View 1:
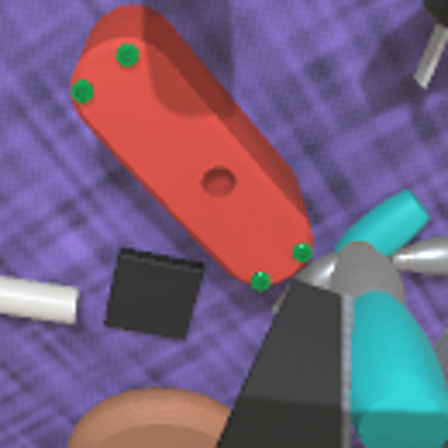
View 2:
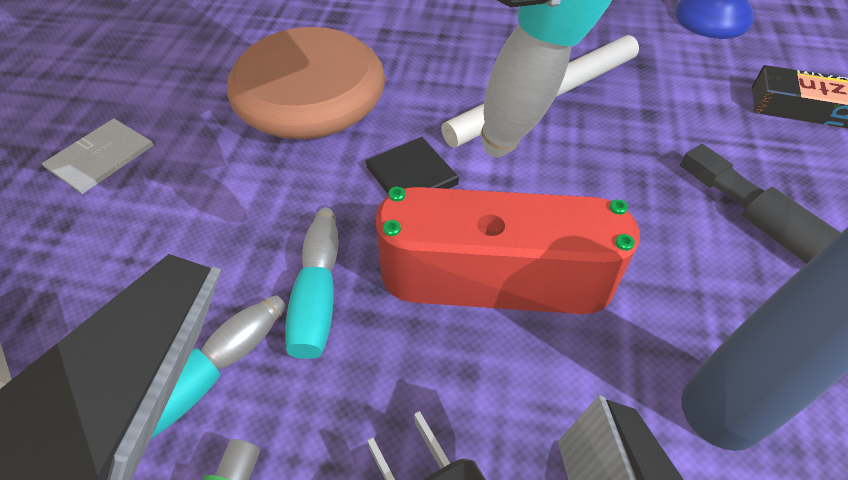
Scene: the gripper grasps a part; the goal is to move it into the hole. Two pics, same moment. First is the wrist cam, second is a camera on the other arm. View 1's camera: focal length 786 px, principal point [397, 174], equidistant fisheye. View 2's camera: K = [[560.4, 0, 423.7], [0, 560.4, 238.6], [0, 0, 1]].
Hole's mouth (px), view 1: [218, 182]
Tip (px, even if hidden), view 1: [356, 254]
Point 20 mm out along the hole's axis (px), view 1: [223, 227]
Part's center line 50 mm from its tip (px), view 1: [401, 419]
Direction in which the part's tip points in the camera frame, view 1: [-0.15, -0.27, 0.95]
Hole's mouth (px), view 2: [491, 225]
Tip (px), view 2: [494, 148]
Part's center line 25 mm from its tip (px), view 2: [546, 31]
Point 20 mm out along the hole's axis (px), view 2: [498, 174]
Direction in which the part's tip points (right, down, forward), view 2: [-0.21, 0.57, 0.80]
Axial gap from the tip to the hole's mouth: 50.3 mm
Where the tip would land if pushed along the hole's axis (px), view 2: [475, 296]
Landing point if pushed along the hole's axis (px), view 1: [312, 132]
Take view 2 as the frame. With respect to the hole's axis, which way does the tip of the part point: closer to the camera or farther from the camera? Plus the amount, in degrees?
Farther, 1 deg
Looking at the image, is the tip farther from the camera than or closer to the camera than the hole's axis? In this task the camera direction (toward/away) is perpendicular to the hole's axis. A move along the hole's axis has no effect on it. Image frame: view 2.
Closer
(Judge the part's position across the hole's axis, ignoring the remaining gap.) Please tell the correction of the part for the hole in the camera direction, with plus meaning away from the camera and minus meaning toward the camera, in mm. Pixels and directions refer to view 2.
+24.1 mm
